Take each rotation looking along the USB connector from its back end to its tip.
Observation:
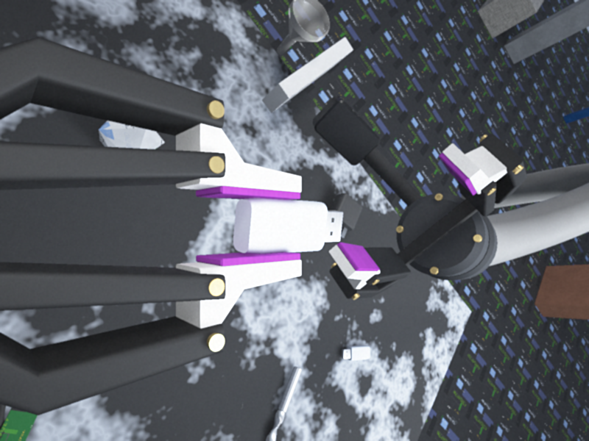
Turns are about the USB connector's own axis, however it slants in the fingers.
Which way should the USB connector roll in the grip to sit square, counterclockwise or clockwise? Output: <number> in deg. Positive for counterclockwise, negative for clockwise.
8.8
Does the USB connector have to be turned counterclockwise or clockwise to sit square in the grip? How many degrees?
counterclockwise, 8.8°
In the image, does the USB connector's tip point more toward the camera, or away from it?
away
